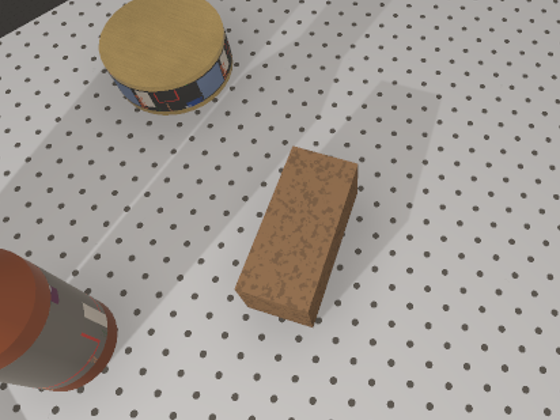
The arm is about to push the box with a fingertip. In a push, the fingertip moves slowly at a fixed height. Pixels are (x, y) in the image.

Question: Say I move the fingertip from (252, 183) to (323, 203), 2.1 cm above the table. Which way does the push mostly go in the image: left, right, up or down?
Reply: right

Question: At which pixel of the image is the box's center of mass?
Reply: (302, 235)

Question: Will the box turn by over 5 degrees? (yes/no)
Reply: yes
